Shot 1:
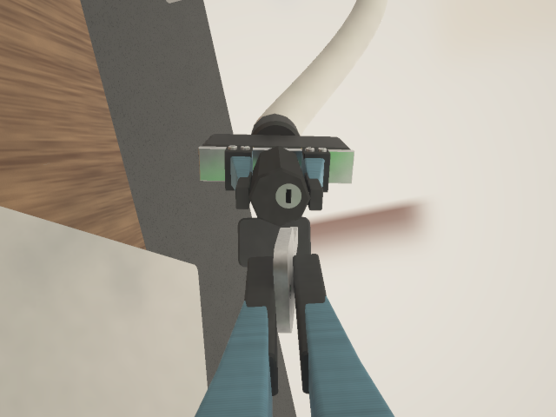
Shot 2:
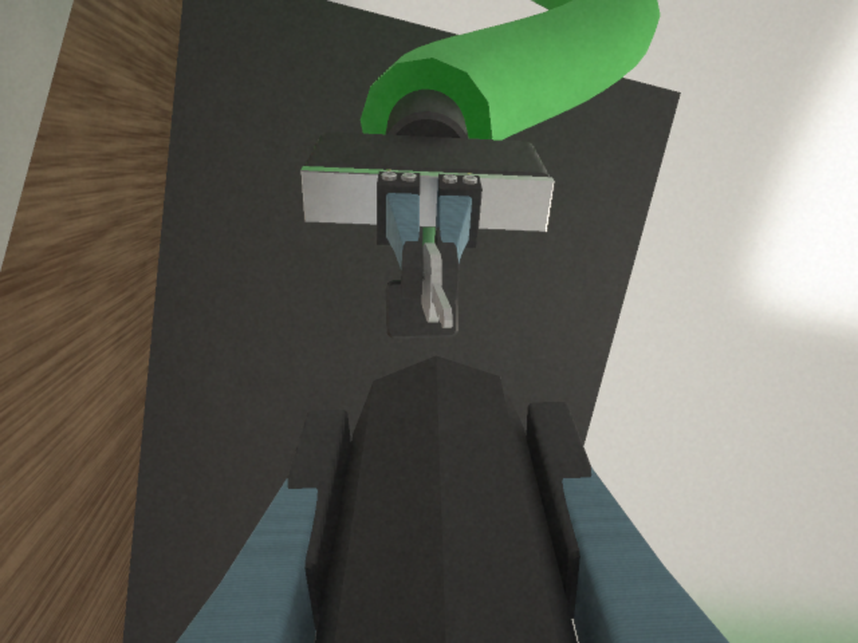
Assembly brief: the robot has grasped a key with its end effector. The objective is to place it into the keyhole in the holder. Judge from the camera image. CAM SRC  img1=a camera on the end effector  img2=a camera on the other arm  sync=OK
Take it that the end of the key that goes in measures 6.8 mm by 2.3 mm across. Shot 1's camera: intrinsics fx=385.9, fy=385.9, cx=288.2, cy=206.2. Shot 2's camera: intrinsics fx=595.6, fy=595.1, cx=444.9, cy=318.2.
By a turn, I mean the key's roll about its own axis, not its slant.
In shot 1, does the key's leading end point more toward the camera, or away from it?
Away
